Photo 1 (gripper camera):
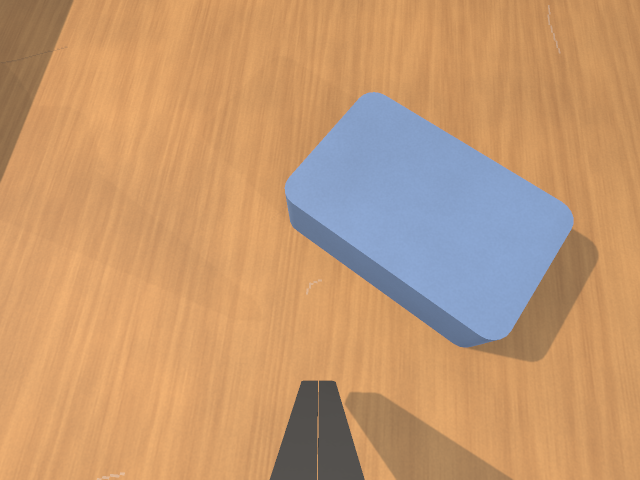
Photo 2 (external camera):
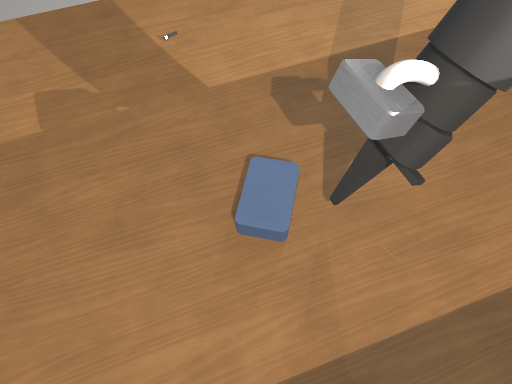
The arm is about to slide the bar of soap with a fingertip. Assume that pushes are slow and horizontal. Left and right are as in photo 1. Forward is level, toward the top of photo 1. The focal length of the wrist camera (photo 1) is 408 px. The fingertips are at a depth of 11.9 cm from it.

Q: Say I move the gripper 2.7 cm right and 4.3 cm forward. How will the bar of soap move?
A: It slides along with almost no turn.

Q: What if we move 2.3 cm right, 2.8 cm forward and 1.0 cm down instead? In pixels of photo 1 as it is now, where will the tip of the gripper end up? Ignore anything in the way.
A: (386, 298)

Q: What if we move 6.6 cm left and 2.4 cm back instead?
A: (75, 478)

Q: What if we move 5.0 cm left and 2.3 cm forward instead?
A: (157, 307)
